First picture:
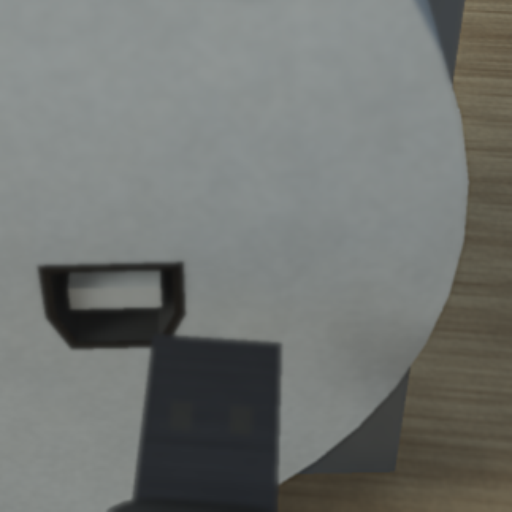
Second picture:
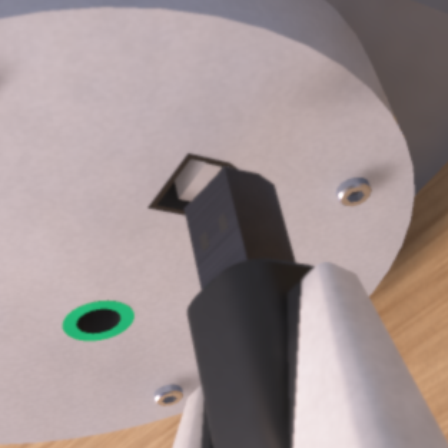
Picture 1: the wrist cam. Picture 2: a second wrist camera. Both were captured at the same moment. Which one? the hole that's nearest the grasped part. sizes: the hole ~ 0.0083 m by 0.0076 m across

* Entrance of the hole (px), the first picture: (114,307)
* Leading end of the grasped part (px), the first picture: (216,369)
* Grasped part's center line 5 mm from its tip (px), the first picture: (211,440)
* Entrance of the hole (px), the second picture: (201,188)
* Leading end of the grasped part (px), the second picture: (231,191)
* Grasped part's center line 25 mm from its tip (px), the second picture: (286,414)
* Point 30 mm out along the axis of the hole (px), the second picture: (262,425)
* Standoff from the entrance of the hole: 6.6 mm
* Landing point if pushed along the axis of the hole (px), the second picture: (219,146)
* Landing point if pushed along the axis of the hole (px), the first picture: (213,288)
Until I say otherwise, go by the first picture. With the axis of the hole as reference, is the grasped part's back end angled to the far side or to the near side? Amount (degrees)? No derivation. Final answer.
Far side, 3°
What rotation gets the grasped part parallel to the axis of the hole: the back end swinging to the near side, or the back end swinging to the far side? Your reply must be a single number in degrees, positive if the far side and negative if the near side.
-3
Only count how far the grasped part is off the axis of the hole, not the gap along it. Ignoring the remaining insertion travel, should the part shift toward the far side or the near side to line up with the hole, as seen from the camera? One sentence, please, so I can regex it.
It should shift toward the far side.
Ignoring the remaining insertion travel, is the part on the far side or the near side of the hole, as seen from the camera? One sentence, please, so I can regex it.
It is on the near side.
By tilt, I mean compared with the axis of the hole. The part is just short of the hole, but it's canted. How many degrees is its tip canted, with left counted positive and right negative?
-5°
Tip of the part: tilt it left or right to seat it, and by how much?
Left by 5°
